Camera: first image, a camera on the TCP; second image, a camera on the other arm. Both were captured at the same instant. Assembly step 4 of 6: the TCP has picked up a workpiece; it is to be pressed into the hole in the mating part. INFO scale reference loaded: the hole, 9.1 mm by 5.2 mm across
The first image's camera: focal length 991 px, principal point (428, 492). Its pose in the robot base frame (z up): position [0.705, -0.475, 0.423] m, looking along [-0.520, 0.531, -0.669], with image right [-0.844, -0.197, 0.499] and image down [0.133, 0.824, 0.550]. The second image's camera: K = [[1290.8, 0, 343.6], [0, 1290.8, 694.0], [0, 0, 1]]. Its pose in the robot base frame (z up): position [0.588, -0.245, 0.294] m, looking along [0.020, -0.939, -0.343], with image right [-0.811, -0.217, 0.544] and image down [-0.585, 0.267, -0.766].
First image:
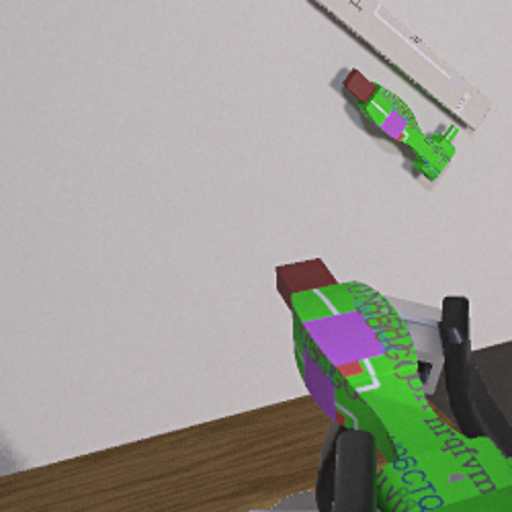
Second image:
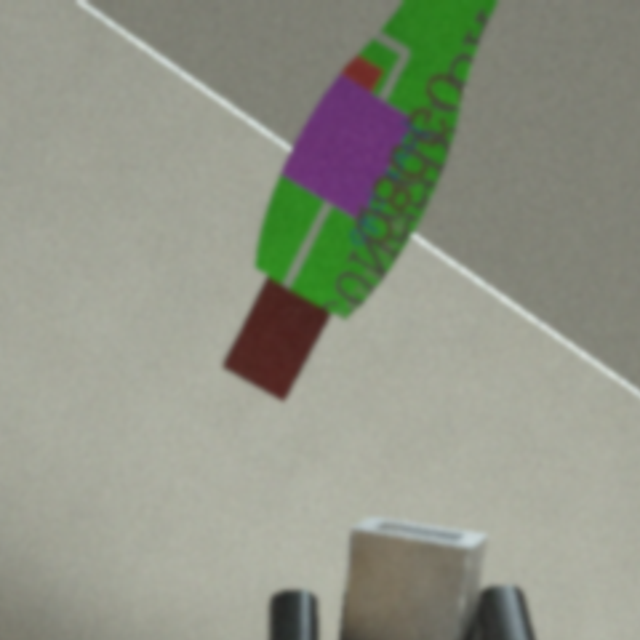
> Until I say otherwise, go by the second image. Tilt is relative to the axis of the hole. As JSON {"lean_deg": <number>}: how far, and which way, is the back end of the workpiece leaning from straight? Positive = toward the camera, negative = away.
{"lean_deg": 13}
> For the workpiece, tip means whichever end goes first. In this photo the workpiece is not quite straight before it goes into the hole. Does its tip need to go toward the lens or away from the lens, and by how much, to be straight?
Toward the lens, 13°
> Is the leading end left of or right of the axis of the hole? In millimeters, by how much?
Left, 20.9 mm
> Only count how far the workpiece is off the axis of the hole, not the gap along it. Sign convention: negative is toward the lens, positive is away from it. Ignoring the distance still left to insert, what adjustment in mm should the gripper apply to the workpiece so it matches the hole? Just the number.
-27.1
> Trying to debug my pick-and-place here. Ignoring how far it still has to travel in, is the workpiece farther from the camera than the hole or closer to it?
Farther
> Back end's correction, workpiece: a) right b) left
b
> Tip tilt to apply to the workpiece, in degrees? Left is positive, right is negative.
-23°
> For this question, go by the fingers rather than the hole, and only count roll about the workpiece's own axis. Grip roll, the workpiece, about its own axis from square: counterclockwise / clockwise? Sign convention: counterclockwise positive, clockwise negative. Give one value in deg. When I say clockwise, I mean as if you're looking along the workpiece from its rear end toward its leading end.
-3
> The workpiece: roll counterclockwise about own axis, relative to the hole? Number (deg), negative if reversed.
15
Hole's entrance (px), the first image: (409, 369)
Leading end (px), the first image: (297, 272)
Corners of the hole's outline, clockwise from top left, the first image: (392, 354), (433, 363), (426, 384), (385, 375)
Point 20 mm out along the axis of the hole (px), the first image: (413, 414)
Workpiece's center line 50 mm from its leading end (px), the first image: (410, 436)
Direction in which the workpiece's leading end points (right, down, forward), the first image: [-0.44, -0.65, 0.62]
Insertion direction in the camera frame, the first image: [-0.05, -0.55, 0.83]
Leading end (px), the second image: (255, 380)
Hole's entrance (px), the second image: (420, 531)
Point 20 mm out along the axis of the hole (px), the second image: (444, 341)
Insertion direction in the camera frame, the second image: [-0.11, 0.95, 0.30]
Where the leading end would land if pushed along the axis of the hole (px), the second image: (247, 476)
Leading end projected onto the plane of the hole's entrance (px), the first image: (301, 250)
